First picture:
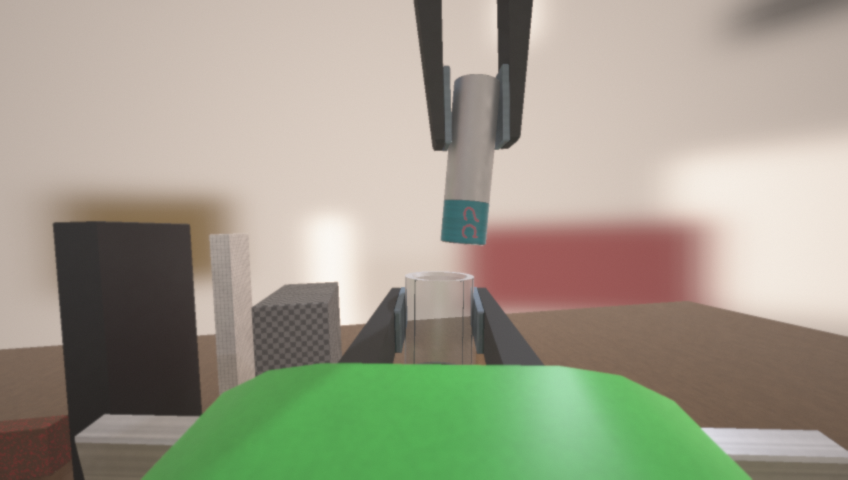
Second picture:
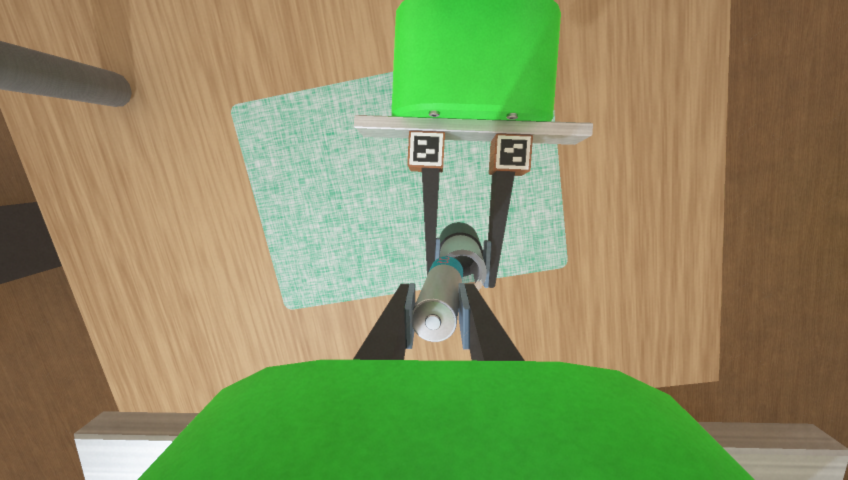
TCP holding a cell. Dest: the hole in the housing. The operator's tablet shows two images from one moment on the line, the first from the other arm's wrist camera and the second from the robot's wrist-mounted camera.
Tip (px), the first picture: x=462, y=243
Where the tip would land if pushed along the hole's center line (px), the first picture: x=462, y=277
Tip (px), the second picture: x=446, y=271
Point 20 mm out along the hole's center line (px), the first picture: x=440, y=214
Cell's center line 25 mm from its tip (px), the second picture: x=441, y=292

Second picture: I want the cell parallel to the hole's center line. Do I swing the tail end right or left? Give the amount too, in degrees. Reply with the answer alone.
Right, 4°

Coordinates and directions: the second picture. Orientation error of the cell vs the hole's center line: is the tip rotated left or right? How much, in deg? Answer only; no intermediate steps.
Right, 4°
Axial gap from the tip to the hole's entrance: 11.0 mm

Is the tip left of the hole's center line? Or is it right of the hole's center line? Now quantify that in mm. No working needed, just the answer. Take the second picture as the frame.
Left, 6.8 mm

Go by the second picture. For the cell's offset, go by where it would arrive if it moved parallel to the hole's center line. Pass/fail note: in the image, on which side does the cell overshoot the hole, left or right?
Left
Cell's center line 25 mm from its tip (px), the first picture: x=469, y=163
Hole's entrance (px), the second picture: x=462, y=273

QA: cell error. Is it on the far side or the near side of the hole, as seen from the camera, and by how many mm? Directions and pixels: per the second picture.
Near side, 4.3 mm
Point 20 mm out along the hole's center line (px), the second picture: x=463, y=287
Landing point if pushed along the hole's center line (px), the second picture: x=446, y=264

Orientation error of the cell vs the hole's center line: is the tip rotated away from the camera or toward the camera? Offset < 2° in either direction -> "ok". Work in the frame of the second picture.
ok
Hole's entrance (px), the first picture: x=439, y=275
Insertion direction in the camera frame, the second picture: [0.09, -0.22, 0.97]

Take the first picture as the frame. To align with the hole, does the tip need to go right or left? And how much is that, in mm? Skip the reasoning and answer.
Left, 7.4 mm

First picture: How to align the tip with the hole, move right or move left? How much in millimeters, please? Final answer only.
Left, 7.4 mm
